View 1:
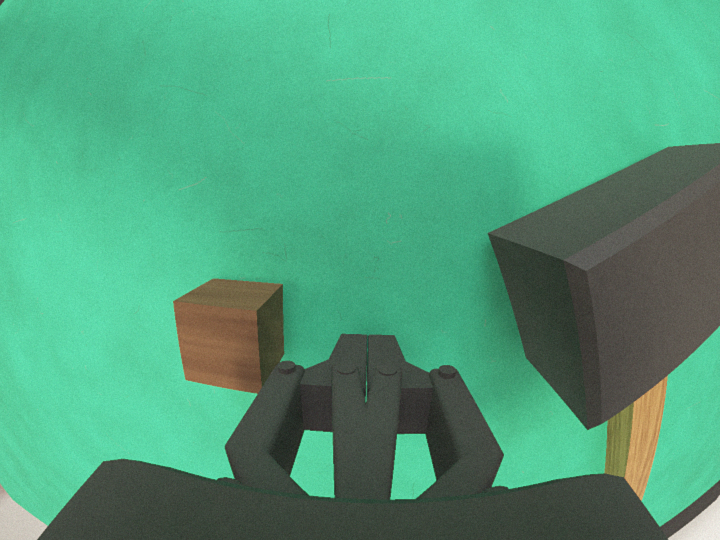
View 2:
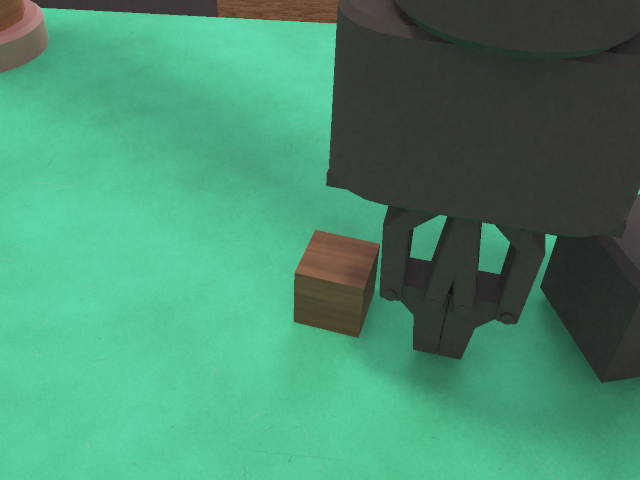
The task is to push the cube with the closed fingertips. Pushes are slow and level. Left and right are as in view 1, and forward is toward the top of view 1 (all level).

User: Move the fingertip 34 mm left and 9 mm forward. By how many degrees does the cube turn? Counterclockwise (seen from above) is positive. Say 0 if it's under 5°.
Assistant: 0
